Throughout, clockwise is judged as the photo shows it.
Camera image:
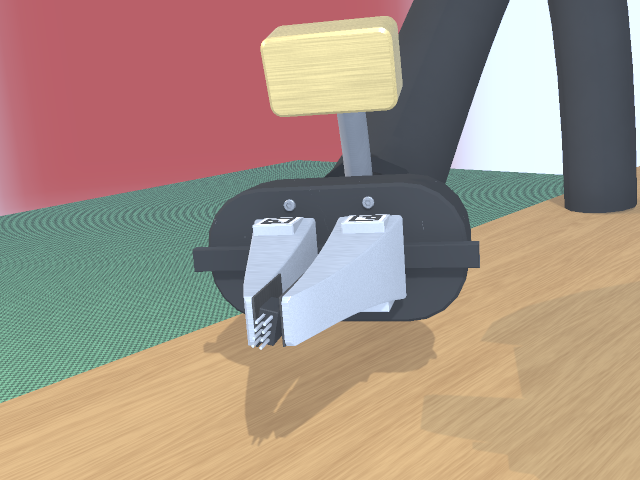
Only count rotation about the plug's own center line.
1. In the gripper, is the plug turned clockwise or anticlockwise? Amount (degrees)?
clockwise, 14°
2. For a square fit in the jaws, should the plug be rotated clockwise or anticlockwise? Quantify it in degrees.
anticlockwise, 14°
